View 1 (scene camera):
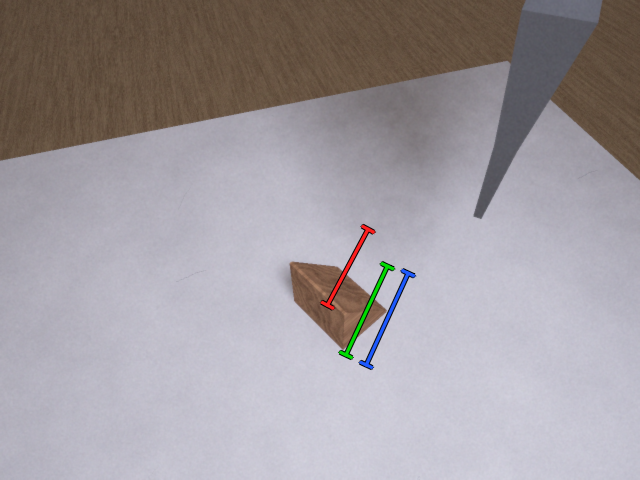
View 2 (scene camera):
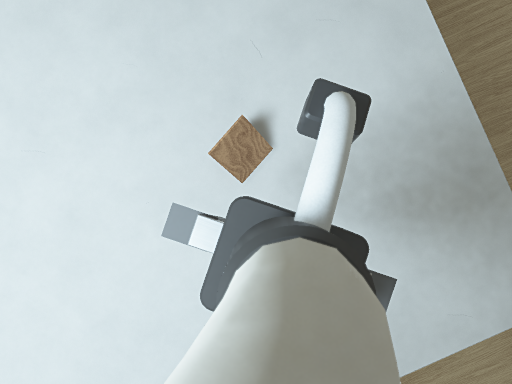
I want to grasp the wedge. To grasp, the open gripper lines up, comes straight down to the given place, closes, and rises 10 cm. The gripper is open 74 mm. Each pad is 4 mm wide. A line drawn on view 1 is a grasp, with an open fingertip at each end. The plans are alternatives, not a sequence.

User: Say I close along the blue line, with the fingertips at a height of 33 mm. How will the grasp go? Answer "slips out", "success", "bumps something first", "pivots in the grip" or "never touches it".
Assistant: never touches it

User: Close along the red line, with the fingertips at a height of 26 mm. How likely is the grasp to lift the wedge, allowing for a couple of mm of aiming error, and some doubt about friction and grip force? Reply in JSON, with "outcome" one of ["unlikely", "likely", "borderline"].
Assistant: {"outcome": "unlikely"}
